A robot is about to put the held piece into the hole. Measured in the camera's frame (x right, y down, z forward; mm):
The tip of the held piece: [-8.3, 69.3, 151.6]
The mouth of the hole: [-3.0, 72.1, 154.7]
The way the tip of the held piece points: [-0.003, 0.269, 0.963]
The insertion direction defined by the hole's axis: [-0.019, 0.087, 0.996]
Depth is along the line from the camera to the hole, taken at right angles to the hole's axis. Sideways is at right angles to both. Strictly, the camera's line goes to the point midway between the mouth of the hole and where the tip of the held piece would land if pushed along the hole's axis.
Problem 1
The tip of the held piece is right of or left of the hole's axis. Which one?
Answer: Left
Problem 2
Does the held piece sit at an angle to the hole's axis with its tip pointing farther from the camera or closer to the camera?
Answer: Farther
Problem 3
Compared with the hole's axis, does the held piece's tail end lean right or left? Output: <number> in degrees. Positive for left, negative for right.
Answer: +1
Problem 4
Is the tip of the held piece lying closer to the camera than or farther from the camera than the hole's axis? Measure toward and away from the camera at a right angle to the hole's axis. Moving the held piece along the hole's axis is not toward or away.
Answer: Closer
